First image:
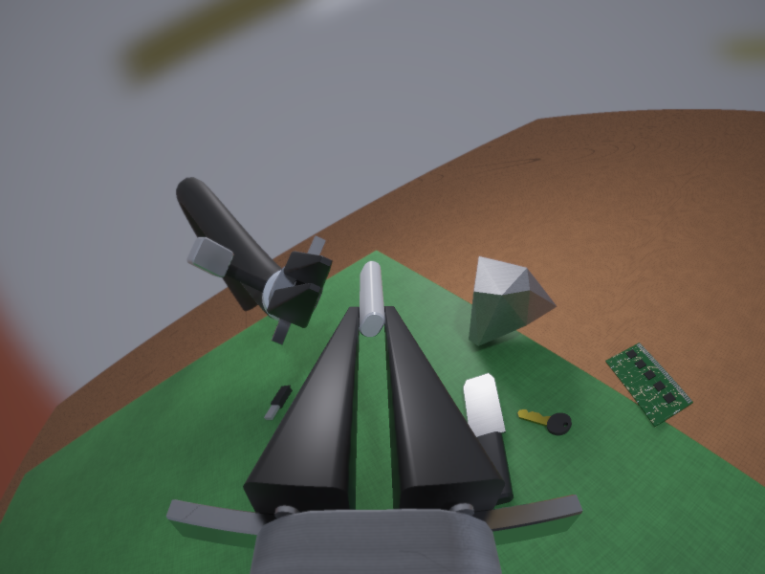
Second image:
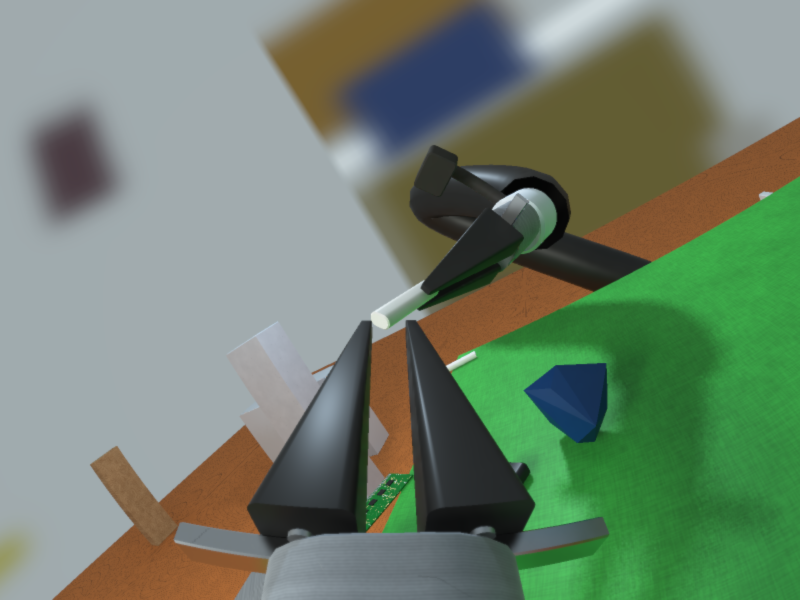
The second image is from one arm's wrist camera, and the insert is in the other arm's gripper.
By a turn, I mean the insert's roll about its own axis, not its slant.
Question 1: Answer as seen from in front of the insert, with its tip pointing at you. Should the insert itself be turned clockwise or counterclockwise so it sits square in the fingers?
clockwise

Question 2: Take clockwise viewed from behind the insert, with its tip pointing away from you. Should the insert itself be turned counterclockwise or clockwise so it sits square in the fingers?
counterclockwise

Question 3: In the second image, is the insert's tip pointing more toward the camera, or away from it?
toward

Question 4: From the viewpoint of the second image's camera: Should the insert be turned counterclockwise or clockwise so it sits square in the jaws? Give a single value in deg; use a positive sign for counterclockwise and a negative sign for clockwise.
-26.3
